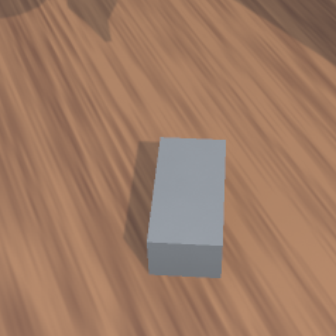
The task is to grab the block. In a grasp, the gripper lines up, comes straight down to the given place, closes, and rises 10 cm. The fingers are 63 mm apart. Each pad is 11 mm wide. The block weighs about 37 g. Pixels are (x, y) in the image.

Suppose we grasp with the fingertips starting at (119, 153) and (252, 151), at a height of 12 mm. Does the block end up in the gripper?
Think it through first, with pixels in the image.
Way in: clear.
The fingers overlap it by 10 mm from their tips.
Width at the pads: 29 mm
Once gripped, the pads press on it head-on.
Weight: about 37 g
Center of mass: (189, 204), 28 mm horizontally from the middle of where it's gripped
The pads can hold that.
Answer: Yes
